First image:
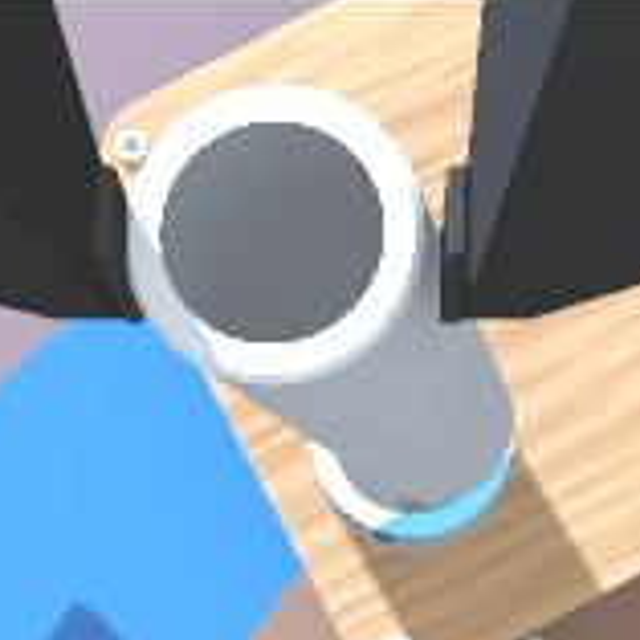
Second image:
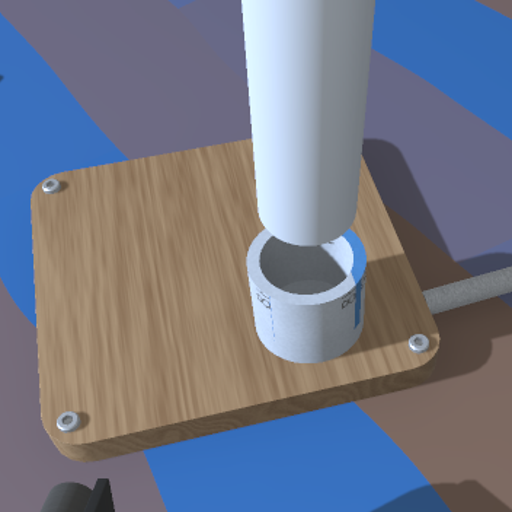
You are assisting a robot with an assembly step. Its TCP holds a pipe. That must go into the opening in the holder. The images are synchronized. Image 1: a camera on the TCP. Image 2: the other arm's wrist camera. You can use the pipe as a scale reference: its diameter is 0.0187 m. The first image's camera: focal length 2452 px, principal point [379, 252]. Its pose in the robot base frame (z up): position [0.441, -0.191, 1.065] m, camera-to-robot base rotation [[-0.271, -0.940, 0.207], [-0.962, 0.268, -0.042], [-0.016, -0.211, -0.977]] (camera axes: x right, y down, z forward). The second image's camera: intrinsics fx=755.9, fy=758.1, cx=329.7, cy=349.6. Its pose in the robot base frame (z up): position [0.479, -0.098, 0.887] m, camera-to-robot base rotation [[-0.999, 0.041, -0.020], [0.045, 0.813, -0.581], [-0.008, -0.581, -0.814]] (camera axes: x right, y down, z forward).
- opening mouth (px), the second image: [306, 258]
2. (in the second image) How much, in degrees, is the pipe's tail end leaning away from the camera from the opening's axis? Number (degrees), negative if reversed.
-5
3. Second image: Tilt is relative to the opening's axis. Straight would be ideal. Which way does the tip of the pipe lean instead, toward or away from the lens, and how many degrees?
Away from the lens, 5°
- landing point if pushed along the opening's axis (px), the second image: [309, 249]
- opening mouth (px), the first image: [411, 435]
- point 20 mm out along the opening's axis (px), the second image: [302, 182]
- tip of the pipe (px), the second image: [307, 206]
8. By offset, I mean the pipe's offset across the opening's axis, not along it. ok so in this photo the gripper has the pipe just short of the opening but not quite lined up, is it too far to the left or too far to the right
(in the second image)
too far to the right
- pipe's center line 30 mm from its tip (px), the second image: [308, 77]
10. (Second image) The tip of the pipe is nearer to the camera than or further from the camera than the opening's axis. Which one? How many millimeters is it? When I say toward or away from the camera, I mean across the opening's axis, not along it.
further, 2.3 mm
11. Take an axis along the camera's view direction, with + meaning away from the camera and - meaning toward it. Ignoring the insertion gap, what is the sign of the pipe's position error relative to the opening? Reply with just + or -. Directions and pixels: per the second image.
+
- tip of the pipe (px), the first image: [432, 421]
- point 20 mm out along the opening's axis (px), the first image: [411, 410]
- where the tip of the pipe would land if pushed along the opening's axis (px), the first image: [431, 435]
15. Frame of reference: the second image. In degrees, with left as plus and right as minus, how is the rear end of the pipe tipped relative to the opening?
-2°
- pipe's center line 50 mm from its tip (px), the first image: [393, 375]
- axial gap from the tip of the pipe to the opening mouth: 11.7 mm
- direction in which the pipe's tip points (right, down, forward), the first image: [0.09, 0.15, 0.98]
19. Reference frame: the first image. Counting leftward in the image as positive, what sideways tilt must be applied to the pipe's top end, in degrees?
-4°
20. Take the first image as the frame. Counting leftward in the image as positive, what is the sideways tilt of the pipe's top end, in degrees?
4°
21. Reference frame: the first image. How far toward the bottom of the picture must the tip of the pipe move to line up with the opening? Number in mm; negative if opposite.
0.0
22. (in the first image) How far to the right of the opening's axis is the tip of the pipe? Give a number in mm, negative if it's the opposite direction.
+2.4
